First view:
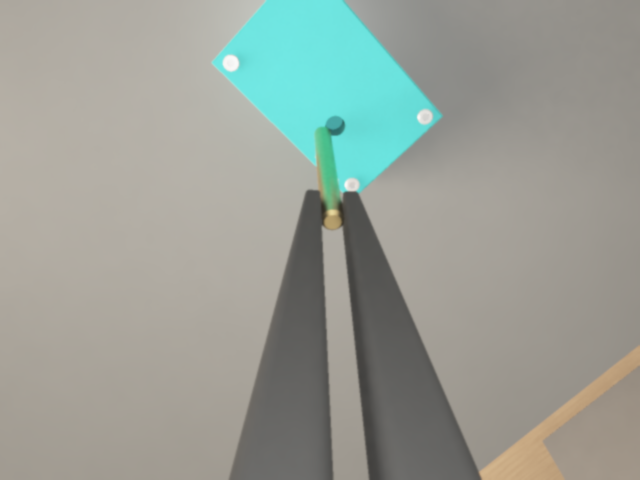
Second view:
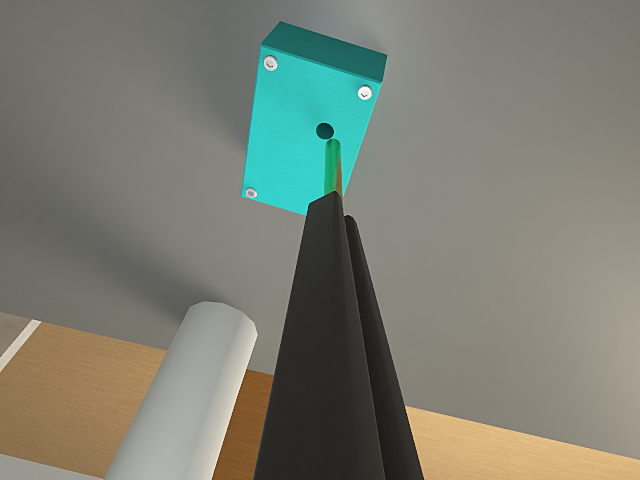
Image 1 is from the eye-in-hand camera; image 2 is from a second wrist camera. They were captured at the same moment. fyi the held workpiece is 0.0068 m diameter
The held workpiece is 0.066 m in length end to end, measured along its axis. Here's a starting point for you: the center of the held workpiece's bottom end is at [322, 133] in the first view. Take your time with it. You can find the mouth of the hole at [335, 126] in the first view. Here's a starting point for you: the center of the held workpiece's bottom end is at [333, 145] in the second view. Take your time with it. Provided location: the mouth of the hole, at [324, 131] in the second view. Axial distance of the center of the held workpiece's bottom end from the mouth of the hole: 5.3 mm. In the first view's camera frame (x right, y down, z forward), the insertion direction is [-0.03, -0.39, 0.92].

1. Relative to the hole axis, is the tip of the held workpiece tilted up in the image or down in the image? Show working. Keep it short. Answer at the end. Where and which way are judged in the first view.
Tip at [322, 133]
50 mm back along its center line: [329, 194]
If it were straight, that would be at [328, 165]
The difference has a component of 30.1 px down in the image
At about 3.19 px/mm, that's 30.1 / 3.19 = 9.4 mm
Its back end leans asin(9.4 / 50) = 11° that way, so its tip points up in the image
Answer: Up

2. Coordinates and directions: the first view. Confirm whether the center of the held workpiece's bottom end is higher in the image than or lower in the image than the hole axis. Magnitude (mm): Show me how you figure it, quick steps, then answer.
Tip at [322, 133], hole at [335, 126]
Gap along the axis ≈ 5.3 mm
Pushed straight in, it lands at [321, 131]
Its miss has a component of 5.1 px down in the image
Scale that way ≈ 2.5 px/mm
Offset = 5.1 / 2.5 = 2.0 mm
Answer: Lower, 2.0 mm

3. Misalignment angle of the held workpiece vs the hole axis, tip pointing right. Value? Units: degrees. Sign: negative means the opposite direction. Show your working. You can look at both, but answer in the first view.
Tip at [322, 133]
50 mm back along its center line: [329, 194]
If it were straight, that would be at [328, 165]
The difference has a component of 1.4 px right
At about 3.29 px/mm, that's 1.4 / 3.29 = 0.4 mm
Its back end leans asin(0.4 / 50) = 0° that way
Answer: 0
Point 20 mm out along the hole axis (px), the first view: [338, 135]
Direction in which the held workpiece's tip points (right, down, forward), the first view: [-0.04, -0.56, 0.83]
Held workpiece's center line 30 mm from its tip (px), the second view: [333, 176]
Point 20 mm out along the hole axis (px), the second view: [316, 154]
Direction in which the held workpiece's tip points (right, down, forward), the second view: [0.02, -0.59, 0.81]
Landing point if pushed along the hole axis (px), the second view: [334, 139]
